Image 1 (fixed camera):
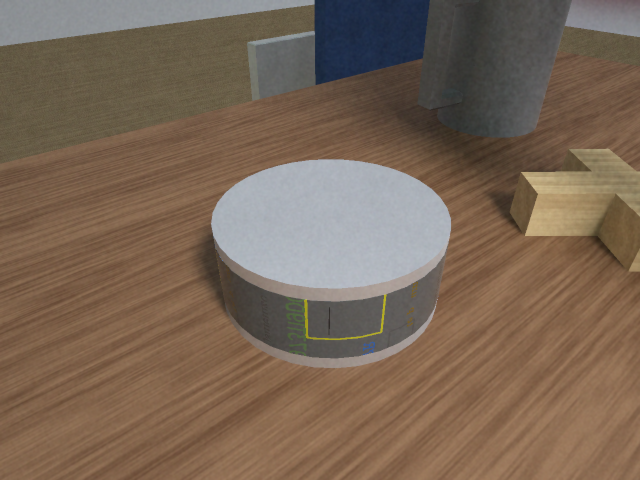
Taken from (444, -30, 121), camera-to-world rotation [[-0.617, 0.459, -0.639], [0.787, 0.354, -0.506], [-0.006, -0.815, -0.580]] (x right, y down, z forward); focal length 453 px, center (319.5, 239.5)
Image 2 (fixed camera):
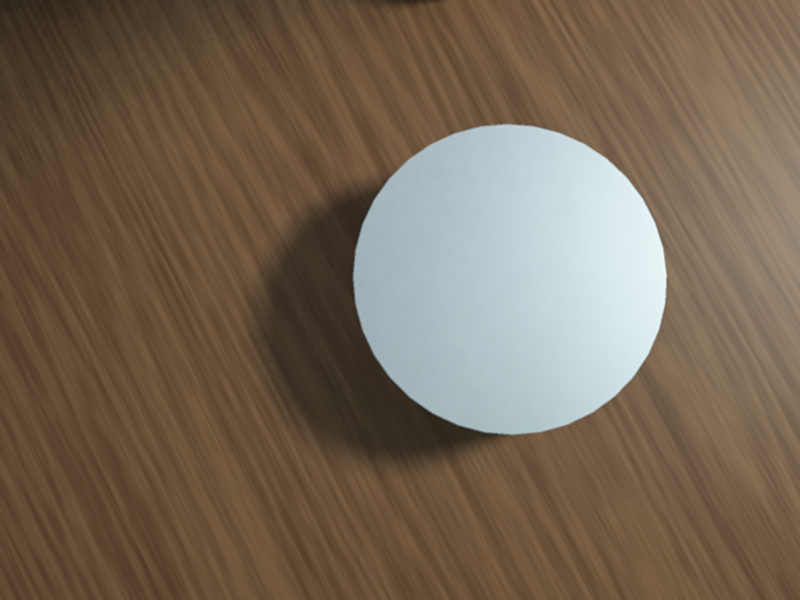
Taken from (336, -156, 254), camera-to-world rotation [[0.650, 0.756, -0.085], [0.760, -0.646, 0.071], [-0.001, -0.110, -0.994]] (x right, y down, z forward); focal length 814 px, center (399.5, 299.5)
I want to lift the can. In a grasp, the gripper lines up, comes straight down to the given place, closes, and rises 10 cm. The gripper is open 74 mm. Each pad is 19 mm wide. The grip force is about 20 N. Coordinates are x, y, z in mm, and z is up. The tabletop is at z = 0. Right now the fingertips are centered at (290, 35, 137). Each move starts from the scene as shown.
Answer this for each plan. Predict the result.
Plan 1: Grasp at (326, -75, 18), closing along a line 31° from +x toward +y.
A finger hits the can on the way in.
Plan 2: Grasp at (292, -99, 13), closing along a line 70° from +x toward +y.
It slips out as the fingers close.
